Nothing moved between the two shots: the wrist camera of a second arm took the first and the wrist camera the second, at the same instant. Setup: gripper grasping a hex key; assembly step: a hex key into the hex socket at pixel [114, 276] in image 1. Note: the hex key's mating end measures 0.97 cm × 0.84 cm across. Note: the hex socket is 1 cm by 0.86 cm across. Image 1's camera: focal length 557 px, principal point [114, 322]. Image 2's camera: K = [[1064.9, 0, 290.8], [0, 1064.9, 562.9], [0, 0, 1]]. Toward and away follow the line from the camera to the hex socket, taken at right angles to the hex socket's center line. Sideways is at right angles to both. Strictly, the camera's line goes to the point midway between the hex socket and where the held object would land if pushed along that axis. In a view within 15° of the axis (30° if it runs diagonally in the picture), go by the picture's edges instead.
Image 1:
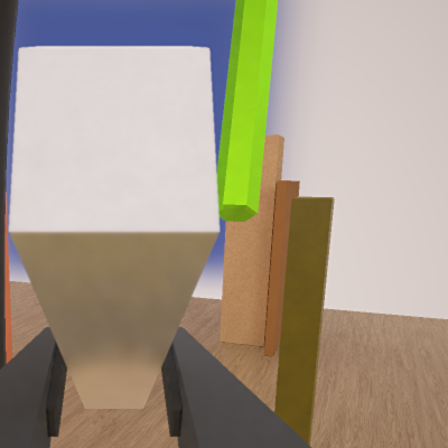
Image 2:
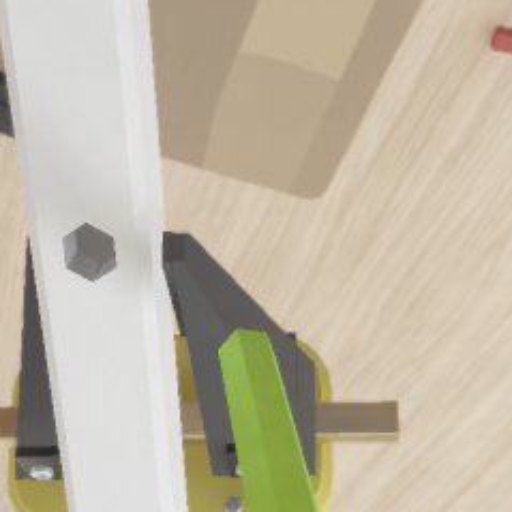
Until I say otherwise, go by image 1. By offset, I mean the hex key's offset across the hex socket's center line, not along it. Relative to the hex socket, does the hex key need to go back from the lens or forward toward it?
Back from the lens, 11.6 mm.
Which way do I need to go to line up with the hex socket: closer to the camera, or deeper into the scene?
Deeper into the scene.
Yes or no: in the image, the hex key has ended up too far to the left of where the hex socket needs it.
No
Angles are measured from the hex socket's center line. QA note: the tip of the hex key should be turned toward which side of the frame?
Right
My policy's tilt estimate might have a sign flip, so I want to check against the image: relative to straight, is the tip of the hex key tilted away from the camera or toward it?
The tip is tilted away from the camera.
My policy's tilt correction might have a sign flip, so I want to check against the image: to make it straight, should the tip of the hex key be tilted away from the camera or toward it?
The tip should be tilted toward the camera.
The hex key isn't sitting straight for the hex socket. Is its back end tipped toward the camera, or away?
Toward
